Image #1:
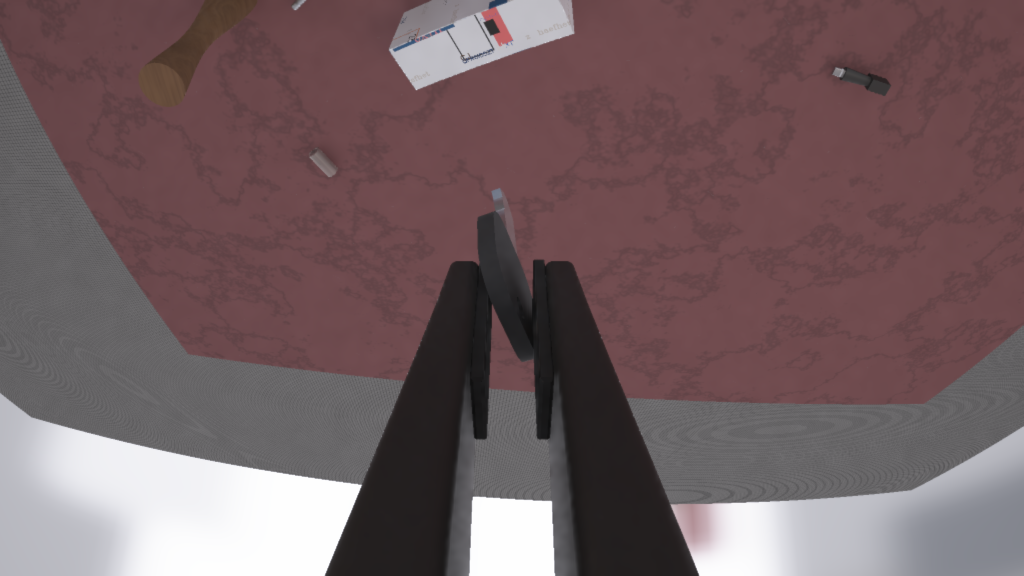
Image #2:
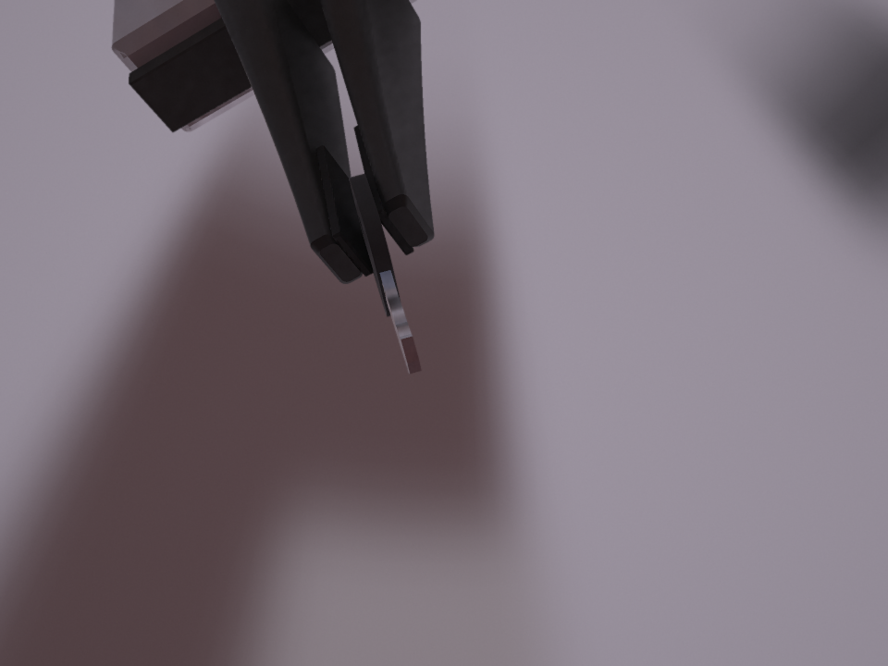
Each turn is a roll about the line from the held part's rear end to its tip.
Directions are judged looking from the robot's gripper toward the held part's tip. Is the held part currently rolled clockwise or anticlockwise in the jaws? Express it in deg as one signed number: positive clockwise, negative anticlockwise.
-19

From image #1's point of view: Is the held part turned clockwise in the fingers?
No

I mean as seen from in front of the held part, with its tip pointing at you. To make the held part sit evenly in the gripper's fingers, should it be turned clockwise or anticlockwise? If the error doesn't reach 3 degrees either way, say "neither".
Anticlockwise

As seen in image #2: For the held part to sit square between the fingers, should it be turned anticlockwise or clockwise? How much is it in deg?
Anticlockwise, 19 degrees
